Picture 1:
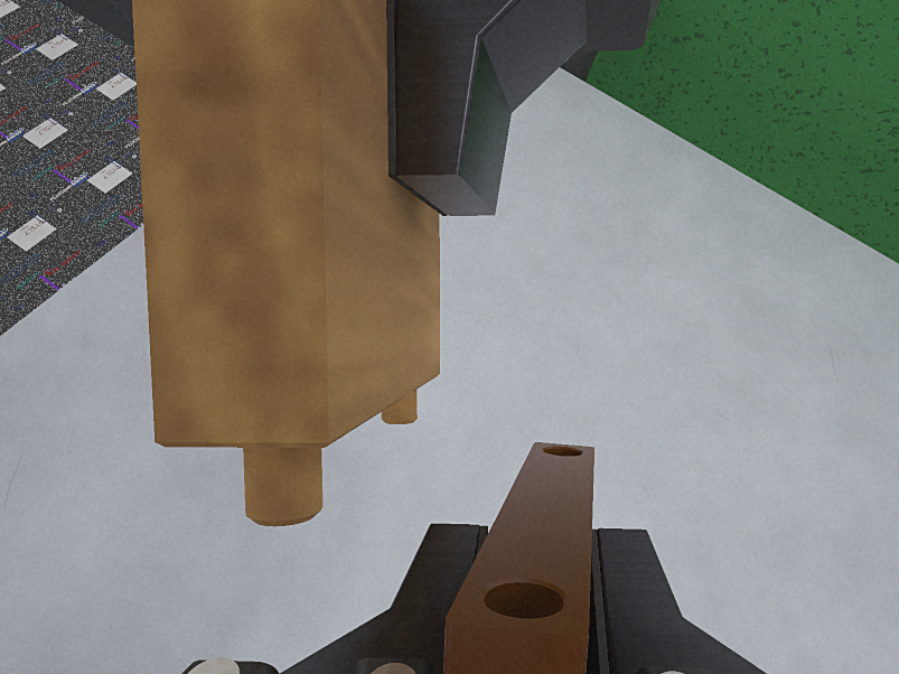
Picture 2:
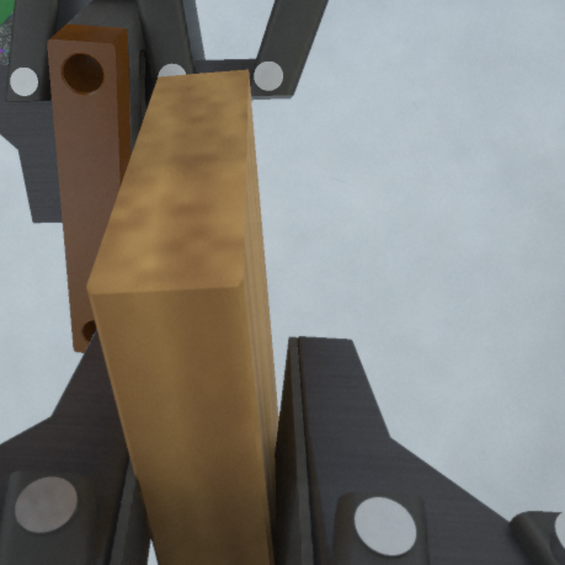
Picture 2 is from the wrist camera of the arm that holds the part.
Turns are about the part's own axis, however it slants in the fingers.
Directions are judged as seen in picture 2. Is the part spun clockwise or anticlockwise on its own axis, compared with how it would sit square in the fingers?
Anticlockwise
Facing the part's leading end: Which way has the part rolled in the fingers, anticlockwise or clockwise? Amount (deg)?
Clockwise, 8°
